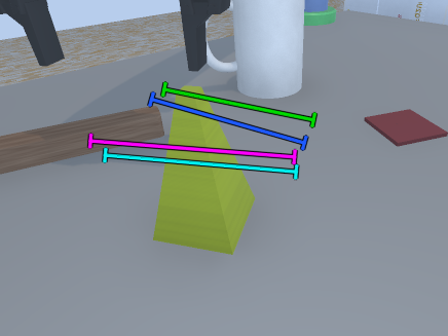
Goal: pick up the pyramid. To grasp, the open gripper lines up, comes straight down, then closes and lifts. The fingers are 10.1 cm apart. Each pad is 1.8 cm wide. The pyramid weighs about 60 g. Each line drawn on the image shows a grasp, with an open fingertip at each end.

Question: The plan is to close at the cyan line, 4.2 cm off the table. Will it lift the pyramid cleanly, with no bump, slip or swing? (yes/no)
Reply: yes
